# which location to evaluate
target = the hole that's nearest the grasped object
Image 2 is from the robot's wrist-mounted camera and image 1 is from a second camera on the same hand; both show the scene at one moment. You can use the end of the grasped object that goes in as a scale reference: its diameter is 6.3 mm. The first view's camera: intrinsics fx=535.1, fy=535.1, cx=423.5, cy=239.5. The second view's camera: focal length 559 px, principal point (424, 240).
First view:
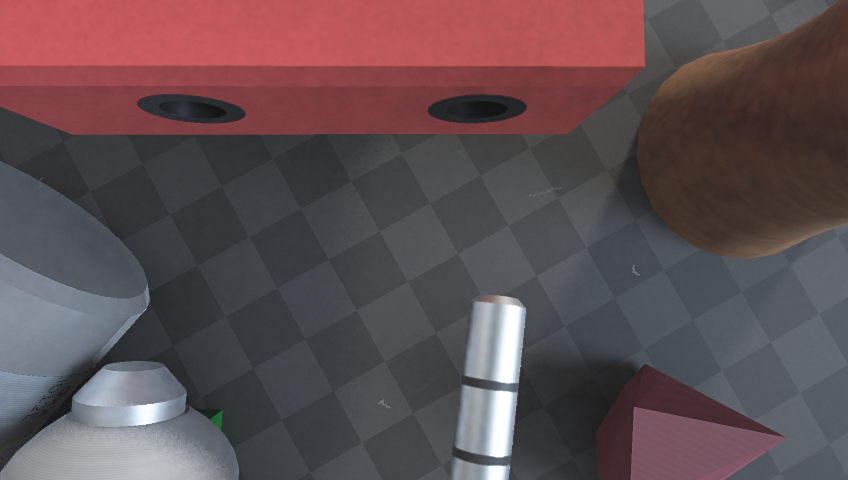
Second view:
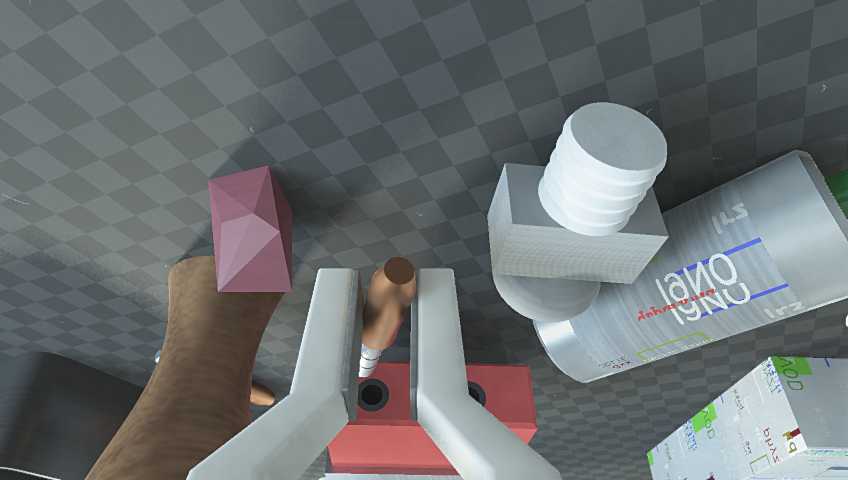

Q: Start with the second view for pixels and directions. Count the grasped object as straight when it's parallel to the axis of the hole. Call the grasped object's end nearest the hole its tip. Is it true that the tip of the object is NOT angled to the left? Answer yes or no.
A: no
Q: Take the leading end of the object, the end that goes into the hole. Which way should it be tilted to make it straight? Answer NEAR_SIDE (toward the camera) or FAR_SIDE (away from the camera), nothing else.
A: NEAR_SIDE
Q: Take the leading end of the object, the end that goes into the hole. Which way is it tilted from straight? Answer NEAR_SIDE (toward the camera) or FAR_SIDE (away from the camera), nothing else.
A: FAR_SIDE
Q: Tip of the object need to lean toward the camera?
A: Yes
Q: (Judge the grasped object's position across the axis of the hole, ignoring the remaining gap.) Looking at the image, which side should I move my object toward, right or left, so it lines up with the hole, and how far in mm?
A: Right, 2.2 mm
